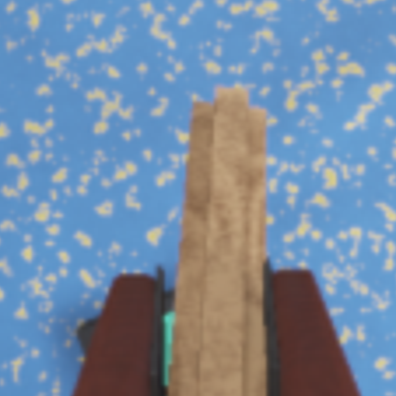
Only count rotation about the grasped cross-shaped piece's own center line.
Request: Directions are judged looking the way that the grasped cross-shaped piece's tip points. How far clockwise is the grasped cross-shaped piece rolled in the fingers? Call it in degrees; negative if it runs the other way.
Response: 7

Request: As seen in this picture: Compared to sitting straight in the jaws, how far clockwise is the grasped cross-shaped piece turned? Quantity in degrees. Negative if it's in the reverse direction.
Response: 7

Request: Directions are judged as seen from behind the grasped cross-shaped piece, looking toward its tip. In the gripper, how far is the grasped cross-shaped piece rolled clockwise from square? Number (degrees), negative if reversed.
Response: 7
